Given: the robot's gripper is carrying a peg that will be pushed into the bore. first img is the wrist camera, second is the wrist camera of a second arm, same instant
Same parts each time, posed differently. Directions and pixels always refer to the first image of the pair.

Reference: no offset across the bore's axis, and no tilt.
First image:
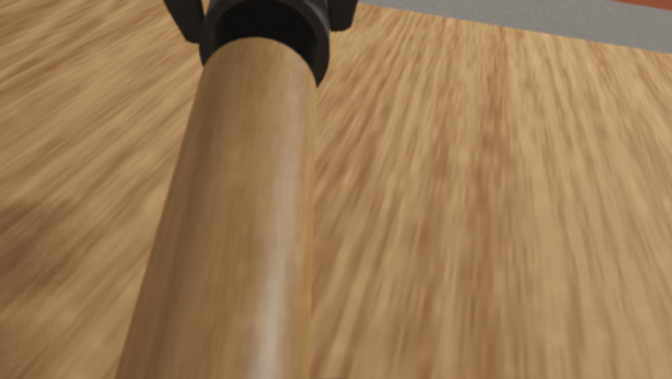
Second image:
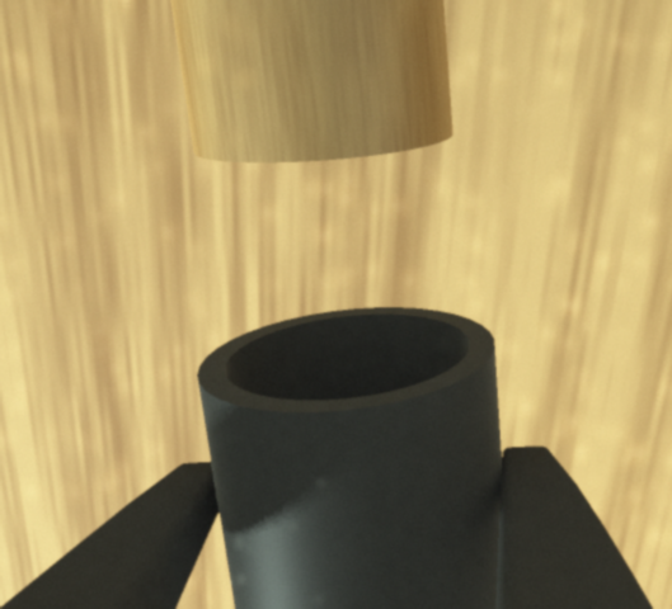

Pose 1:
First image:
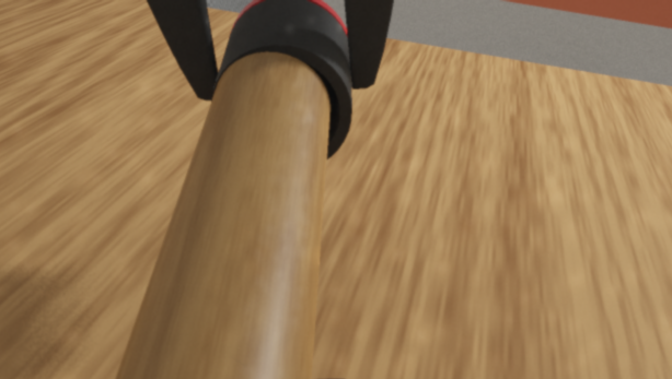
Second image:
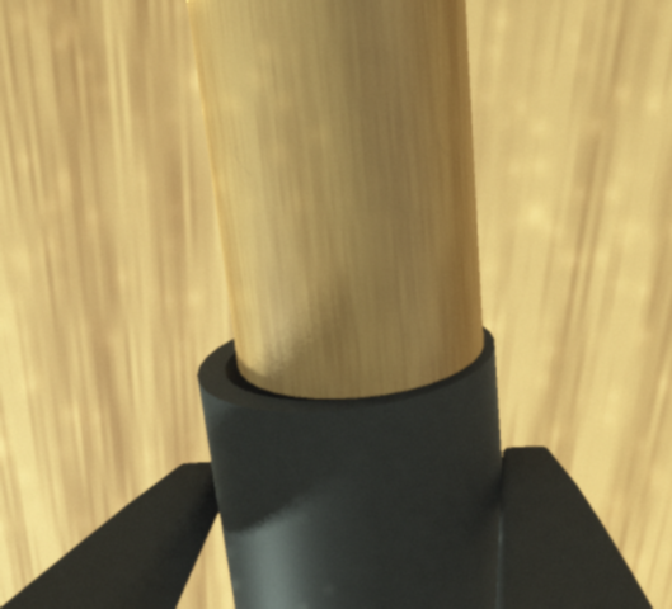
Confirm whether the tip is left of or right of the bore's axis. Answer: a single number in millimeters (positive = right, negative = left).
-2.7
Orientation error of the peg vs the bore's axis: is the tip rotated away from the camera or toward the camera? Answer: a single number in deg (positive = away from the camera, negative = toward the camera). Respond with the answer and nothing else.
1
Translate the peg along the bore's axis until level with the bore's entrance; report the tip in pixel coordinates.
(272, 105)

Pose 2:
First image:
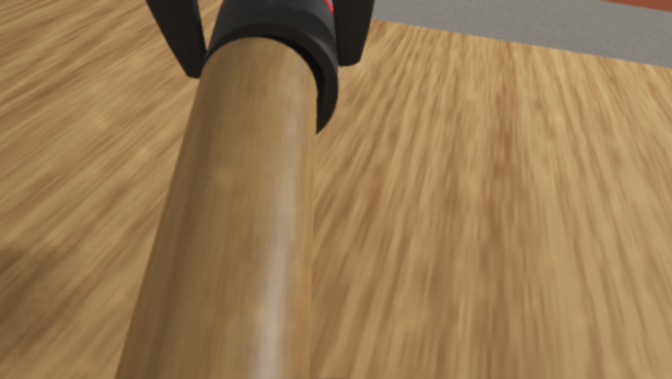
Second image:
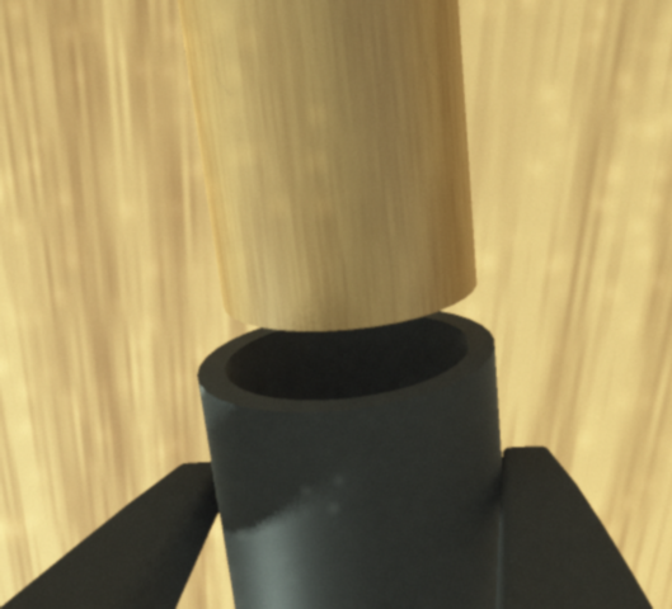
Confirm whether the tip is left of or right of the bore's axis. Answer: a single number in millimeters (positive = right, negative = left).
-2.8
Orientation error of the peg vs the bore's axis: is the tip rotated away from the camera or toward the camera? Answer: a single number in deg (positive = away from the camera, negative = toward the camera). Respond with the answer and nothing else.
0
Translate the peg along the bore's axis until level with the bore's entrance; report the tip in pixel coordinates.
(260, 77)

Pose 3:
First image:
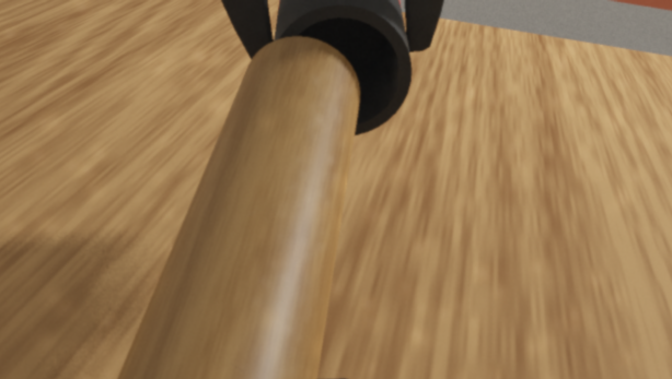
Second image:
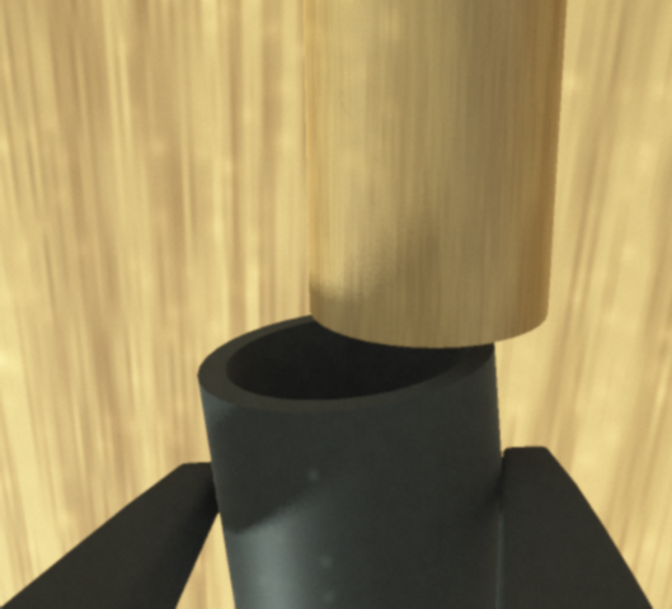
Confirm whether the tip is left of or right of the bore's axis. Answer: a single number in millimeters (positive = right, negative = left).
-10.2
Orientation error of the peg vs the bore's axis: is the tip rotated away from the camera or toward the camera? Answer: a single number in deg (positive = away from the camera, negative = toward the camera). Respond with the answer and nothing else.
0
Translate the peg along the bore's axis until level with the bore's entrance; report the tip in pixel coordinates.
(302, 83)
